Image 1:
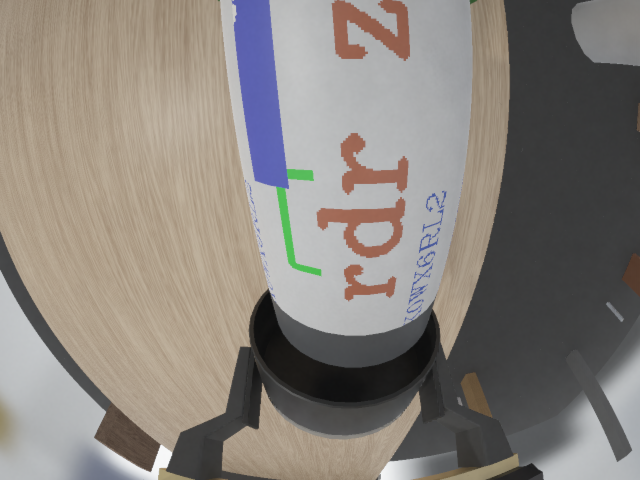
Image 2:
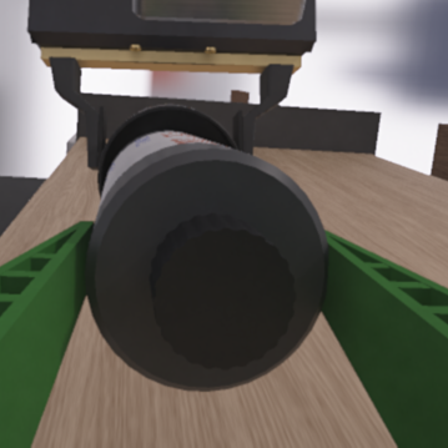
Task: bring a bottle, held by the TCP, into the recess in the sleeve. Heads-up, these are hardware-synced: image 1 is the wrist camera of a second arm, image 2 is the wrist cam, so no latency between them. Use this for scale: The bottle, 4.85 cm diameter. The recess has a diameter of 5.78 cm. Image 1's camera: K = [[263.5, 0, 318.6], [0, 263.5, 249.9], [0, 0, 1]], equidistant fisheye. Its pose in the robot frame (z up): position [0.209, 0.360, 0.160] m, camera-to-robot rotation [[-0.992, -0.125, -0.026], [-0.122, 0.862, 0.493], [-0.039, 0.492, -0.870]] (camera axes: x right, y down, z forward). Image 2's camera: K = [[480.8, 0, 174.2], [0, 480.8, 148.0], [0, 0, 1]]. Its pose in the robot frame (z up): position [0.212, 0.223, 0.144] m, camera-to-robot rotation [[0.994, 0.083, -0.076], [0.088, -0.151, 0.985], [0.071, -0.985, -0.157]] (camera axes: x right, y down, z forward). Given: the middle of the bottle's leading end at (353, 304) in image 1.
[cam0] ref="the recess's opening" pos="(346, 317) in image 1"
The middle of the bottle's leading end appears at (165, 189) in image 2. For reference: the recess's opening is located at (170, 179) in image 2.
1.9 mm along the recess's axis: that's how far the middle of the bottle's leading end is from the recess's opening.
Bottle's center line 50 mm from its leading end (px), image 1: (352, 142)
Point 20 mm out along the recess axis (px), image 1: (351, 266)
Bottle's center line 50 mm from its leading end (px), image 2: (179, 214)
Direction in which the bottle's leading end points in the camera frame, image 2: [-0.10, -0.07, 0.99]
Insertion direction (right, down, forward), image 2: [-0.04, -0.11, 0.99]
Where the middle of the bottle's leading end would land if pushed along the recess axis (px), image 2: (165, 188)
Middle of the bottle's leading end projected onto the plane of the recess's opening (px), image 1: (352, 308)
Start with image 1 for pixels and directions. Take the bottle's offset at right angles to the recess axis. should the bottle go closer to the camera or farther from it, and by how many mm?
closer to the camera, 4 mm
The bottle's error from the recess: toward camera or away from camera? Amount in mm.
Away from camera, 4 mm.
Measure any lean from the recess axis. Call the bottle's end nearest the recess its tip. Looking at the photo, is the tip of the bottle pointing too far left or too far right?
It's pointing too far right.
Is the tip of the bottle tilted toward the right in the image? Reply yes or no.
yes
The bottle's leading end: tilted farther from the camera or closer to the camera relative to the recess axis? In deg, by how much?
Farther, 2.9°
